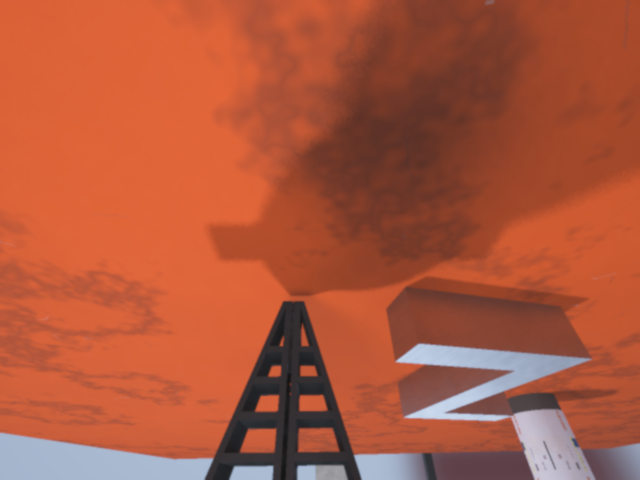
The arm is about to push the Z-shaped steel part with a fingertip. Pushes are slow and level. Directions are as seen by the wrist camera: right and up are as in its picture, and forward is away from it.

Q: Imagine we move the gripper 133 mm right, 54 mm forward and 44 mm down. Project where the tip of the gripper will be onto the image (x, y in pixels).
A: (508, 357)

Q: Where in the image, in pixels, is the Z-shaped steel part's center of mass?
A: (464, 374)

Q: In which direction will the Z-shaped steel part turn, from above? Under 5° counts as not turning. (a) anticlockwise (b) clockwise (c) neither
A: b
